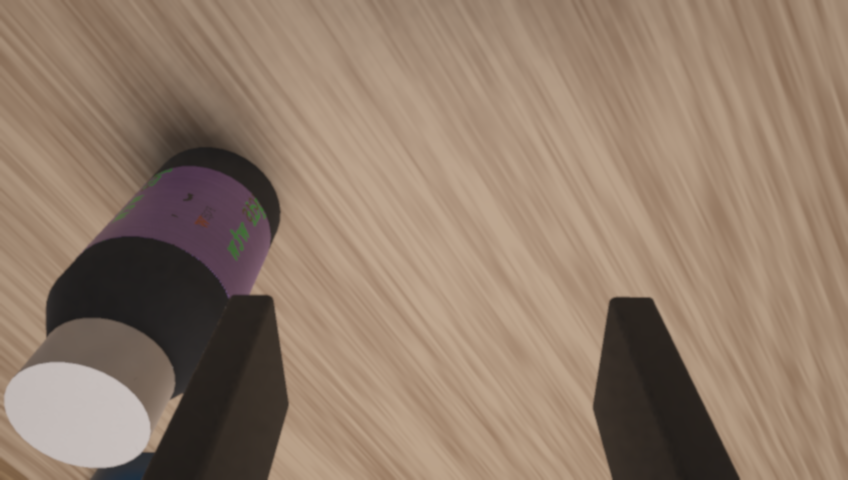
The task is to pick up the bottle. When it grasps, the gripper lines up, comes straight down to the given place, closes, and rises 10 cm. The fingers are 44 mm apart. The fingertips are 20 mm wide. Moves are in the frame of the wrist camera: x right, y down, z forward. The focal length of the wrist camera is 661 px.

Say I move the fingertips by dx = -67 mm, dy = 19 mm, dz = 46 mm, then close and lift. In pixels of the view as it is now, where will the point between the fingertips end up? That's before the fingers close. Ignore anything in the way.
(116, 404)

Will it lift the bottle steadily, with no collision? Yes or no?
Yes
